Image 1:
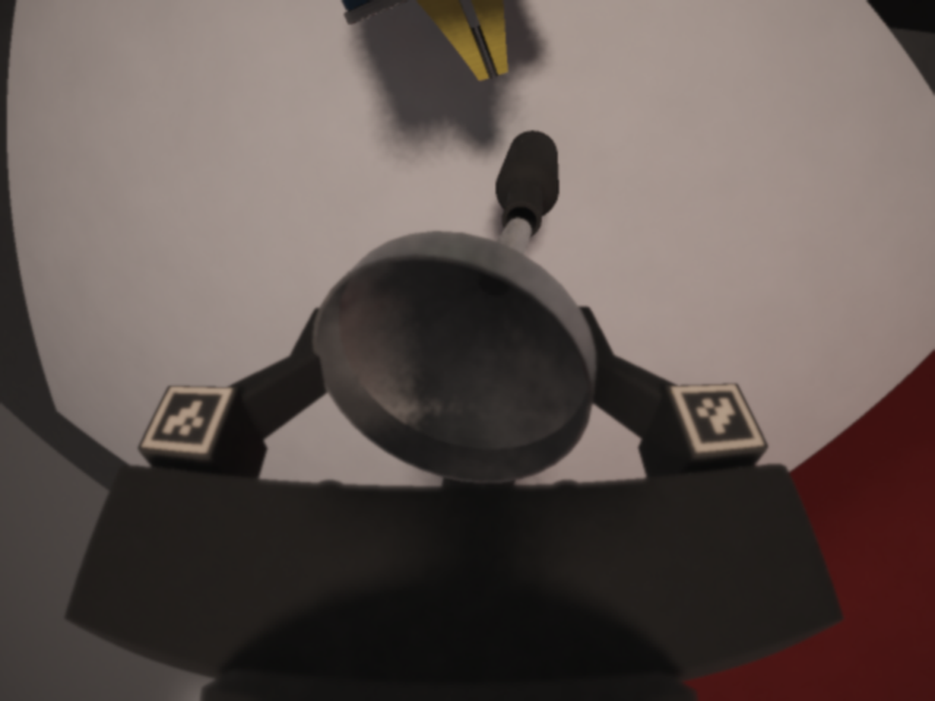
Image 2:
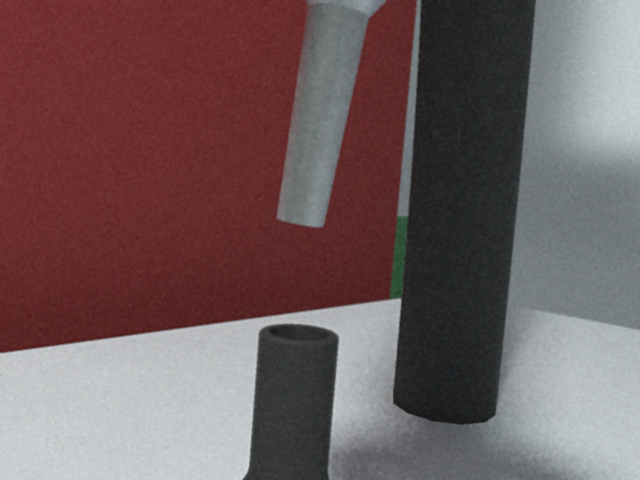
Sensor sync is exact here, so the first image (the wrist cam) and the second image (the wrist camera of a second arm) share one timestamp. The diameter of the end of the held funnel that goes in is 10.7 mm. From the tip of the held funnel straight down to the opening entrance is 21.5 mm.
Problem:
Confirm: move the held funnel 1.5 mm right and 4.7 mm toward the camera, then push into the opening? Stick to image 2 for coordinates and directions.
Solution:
No. That move goes the wrong way. Swing the held funnel's rear end 6 degrees left, pivoting on its tip. Shift the held funnel 1.5 mm right and 4.7 mm away from the camera. Then guide it straight in.
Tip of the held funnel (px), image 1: x=518, y=230
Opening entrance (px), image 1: x=521, y=220
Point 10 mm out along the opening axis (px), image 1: x=519, y=230
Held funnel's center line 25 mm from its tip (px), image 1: x=503, y=261
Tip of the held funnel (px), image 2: x=300, y=222
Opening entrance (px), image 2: x=299, y=332
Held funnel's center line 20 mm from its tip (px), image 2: x=320, y=112
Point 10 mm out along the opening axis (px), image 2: x=303, y=281
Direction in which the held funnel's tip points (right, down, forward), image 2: [-0.18, 0.98, 0.11]
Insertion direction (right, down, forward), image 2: [-0.08, 0.99, 0.09]
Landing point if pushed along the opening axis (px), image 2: x=291, y=337
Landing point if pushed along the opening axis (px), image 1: x=522, y=208

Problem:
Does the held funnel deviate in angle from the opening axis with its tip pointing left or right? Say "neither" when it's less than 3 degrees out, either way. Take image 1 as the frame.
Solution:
Right

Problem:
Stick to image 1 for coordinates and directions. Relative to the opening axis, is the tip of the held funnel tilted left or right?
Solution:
Right
